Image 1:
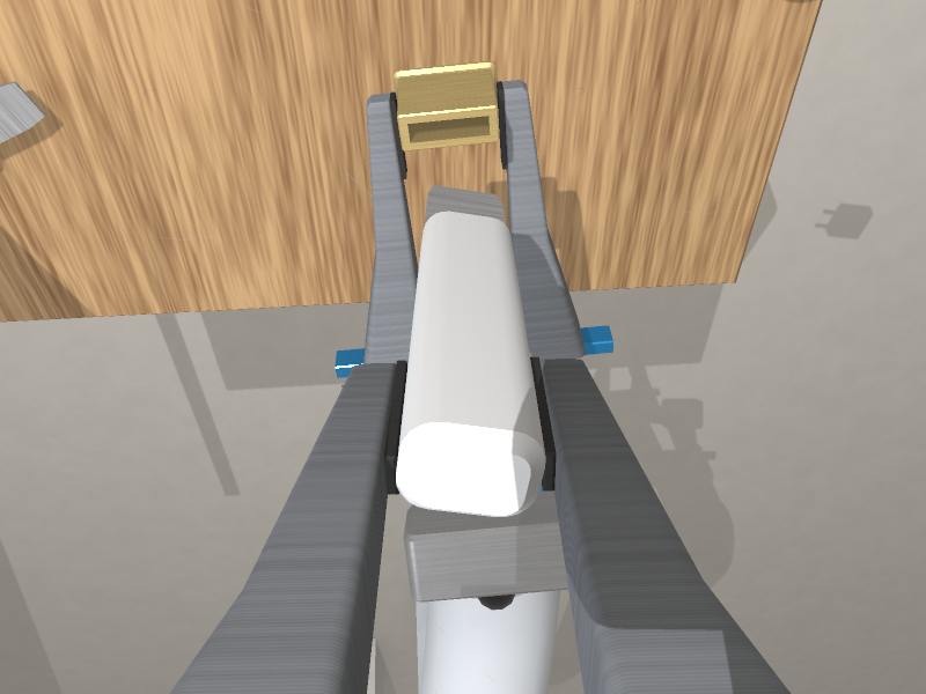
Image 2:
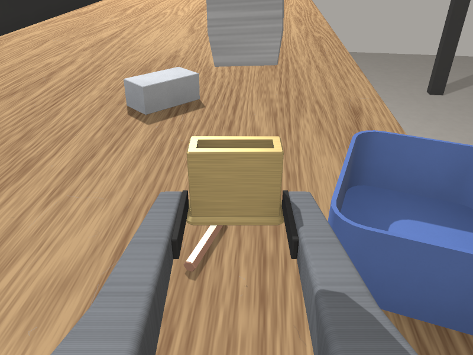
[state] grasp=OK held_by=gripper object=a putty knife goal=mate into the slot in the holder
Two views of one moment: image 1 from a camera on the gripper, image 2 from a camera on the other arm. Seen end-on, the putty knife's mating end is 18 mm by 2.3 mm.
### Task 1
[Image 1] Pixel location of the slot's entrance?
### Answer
(449, 129)
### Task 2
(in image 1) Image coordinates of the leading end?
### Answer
(464, 191)
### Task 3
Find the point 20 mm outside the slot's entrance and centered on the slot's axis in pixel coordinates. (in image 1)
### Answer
(452, 171)
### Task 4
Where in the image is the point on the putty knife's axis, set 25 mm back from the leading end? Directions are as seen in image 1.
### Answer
(465, 227)
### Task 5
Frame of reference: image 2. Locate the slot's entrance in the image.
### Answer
(235, 143)
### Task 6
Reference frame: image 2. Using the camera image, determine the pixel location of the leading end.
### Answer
(245, 65)
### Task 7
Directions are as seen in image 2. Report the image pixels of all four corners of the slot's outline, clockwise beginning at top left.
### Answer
(197, 139), (272, 139), (274, 148), (196, 148)
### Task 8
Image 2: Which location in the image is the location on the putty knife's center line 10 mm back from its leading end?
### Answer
(244, 22)
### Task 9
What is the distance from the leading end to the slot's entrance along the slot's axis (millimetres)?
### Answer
22.9 mm
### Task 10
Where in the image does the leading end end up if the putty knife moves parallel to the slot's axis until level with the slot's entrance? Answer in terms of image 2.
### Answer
(244, 150)
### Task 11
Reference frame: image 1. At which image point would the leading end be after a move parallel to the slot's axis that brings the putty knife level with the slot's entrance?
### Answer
(460, 143)
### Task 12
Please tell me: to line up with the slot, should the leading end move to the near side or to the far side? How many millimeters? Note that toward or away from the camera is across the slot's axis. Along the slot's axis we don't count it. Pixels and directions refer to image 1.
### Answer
near side, 4.4 mm
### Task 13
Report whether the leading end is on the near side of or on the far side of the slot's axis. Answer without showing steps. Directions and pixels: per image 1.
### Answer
far side
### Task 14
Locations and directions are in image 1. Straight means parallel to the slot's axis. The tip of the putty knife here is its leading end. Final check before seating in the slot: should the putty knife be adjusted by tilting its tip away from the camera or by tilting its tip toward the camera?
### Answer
It should be adjusted by tilting its tip 16° toward the camera.
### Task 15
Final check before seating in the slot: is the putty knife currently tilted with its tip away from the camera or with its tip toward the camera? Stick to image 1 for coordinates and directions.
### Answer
It is tilted with its tip 16° away from the camera.
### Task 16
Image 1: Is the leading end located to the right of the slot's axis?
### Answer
yes
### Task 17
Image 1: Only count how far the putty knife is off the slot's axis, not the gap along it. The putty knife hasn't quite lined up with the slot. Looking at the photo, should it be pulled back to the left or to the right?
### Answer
It should be pulled back to the left.
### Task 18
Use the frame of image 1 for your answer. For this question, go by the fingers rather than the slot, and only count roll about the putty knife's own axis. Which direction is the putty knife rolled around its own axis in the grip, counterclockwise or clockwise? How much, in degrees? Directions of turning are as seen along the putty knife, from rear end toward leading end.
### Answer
clockwise, 10°
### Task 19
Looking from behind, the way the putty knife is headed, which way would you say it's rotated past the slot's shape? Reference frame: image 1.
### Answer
Clockwise.
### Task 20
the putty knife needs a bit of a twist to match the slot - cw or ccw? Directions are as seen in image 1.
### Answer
ccw
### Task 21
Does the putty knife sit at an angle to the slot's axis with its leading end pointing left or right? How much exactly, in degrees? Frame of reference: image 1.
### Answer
right, 1°
